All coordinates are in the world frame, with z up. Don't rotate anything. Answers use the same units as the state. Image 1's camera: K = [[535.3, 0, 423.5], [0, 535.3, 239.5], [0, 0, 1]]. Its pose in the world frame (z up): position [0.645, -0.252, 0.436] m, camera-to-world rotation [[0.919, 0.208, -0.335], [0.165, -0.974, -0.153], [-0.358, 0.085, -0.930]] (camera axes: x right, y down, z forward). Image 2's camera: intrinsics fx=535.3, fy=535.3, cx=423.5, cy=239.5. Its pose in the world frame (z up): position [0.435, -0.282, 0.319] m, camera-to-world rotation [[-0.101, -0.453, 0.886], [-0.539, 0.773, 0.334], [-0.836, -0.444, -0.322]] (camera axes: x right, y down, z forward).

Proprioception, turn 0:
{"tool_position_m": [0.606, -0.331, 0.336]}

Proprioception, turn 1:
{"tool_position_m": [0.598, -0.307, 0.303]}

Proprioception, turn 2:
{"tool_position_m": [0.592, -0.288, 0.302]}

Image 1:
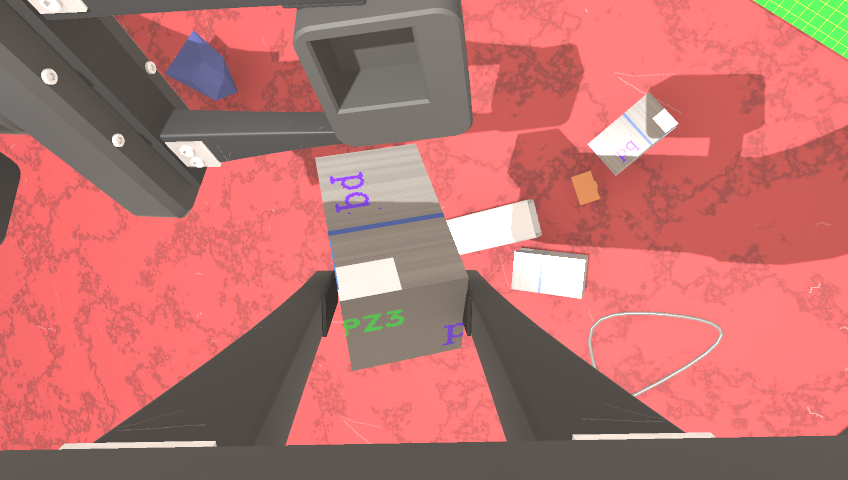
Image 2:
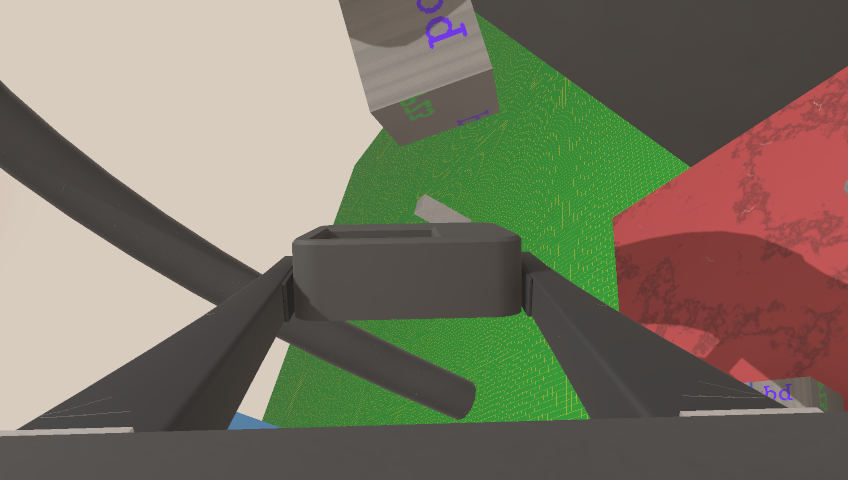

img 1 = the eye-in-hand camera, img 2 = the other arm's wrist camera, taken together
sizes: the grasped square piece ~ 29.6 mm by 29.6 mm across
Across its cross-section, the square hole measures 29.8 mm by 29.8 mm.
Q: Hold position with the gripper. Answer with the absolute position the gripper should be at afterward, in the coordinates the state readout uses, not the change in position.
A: [0.592, -0.288, 0.302]

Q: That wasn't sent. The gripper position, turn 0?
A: [0.606, -0.331, 0.336]
